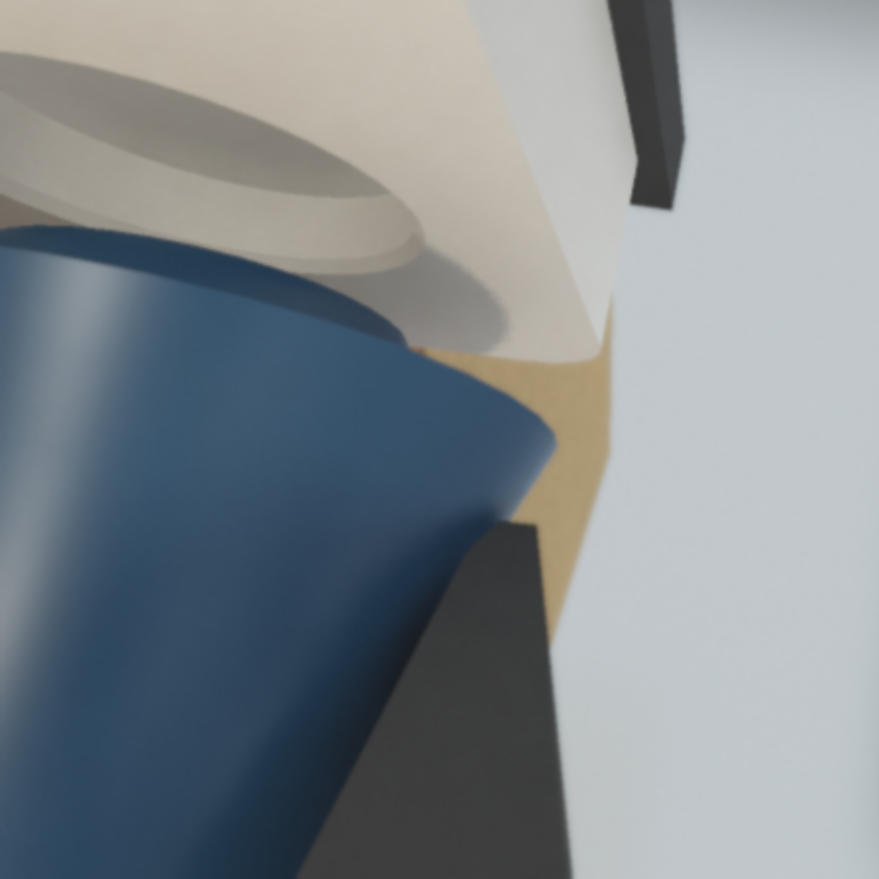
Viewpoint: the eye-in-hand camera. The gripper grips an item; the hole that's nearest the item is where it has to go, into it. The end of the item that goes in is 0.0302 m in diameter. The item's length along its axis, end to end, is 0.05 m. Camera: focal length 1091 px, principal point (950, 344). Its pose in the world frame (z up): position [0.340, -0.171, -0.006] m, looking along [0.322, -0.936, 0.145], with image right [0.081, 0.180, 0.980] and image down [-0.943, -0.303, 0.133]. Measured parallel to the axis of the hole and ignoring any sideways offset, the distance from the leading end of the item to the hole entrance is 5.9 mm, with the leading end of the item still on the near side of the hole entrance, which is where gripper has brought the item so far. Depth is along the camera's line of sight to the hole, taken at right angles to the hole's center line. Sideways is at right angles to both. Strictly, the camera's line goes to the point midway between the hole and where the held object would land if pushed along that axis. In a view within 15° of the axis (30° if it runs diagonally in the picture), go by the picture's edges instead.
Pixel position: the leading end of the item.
(208, 309)
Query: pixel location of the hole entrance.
(172, 183)
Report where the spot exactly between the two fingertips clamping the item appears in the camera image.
(173, 519)
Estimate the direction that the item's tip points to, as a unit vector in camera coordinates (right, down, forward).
[0.07, -0.93, 0.35]
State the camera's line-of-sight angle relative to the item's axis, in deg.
74°
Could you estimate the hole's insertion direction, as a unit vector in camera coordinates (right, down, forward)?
[0.08, -0.94, 0.32]
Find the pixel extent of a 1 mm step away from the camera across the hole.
4.6
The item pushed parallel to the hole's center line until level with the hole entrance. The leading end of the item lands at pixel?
(230, 240)
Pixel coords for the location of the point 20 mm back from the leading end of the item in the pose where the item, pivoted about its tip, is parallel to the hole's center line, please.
(125, 568)
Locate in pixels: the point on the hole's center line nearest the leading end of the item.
(145, 259)
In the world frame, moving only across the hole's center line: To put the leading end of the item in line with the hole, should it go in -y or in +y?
+y
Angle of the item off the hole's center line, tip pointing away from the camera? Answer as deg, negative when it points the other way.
2
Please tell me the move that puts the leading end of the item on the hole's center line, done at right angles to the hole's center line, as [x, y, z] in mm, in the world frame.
[0.0, 10.5, 0.4]
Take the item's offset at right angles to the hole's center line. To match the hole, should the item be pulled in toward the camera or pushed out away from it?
Pulled in
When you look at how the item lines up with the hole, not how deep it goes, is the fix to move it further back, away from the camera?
No
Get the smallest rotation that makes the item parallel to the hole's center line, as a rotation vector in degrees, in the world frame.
[0, 0, 2]
